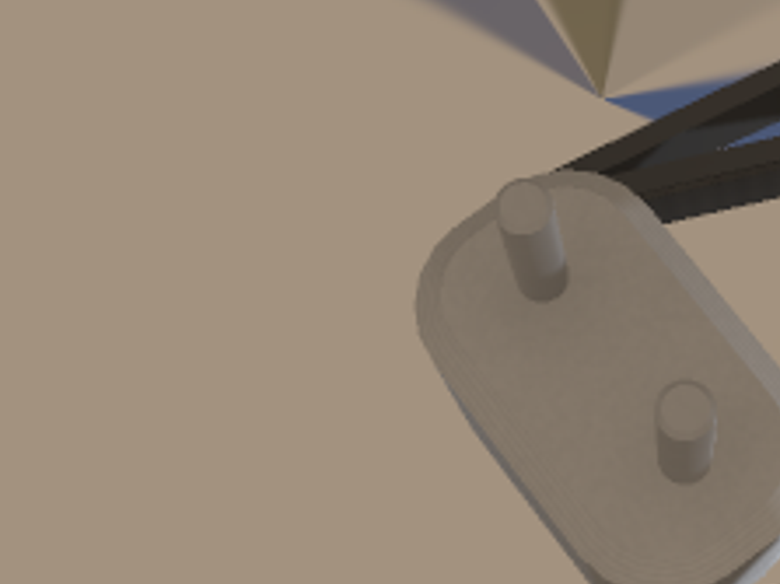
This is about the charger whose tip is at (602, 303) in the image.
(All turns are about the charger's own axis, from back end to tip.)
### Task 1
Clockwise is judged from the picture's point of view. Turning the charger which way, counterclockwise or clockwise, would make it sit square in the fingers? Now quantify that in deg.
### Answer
Clockwise, 25°

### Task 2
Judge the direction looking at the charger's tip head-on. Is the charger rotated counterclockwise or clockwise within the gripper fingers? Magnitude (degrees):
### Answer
Counterclockwise, 25°

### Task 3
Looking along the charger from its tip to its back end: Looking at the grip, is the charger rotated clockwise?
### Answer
No

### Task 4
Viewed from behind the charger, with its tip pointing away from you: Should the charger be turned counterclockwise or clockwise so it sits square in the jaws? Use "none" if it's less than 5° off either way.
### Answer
Counterclockwise
